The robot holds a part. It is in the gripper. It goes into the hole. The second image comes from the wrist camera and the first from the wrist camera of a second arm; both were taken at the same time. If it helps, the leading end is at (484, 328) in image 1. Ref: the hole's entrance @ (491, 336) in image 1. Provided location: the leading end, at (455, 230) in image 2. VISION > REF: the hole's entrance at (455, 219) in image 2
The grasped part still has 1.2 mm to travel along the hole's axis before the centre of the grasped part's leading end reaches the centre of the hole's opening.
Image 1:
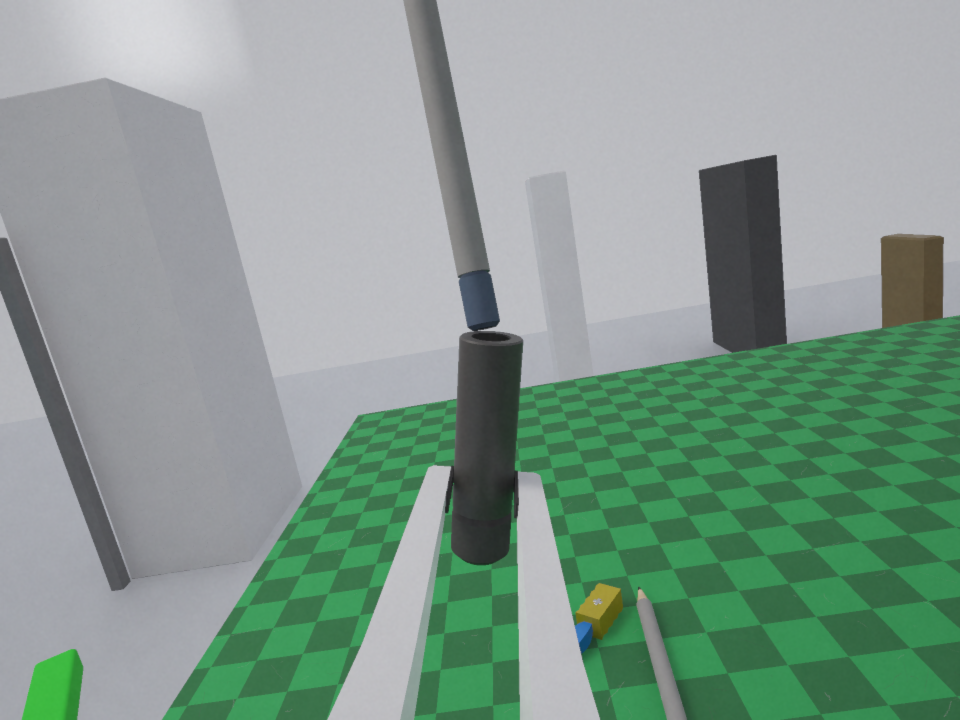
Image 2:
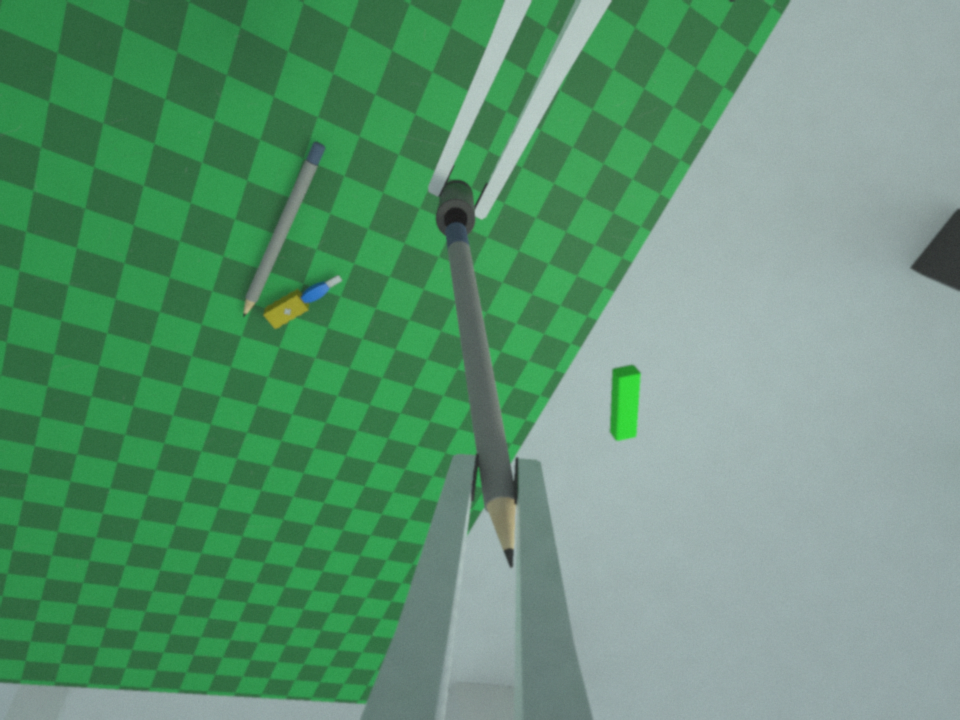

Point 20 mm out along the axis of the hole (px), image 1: (496, 249)
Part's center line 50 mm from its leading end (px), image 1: (444, 125)
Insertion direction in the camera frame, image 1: [-0.05, 0.97, 0.25]
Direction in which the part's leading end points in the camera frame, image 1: [0.19, 0.98, -0.04]
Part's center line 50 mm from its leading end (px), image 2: (470, 317)
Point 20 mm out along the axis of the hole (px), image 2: (454, 230)
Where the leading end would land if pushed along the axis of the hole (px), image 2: (455, 229)
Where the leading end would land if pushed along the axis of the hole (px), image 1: (484, 333)
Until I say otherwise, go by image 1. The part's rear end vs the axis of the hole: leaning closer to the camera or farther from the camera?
Farther
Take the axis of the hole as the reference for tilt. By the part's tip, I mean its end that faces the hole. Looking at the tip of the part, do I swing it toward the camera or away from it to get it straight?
Away
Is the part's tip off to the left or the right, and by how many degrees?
The right, 14°
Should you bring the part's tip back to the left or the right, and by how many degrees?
The left, 14°
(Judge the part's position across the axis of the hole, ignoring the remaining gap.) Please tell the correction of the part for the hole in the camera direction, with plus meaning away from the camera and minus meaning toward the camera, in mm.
-3.5 mm
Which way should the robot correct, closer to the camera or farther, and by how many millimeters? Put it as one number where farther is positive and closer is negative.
-3.5 mm
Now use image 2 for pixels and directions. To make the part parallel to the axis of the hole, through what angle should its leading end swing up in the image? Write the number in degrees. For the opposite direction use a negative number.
-21
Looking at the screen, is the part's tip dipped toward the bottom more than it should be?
No
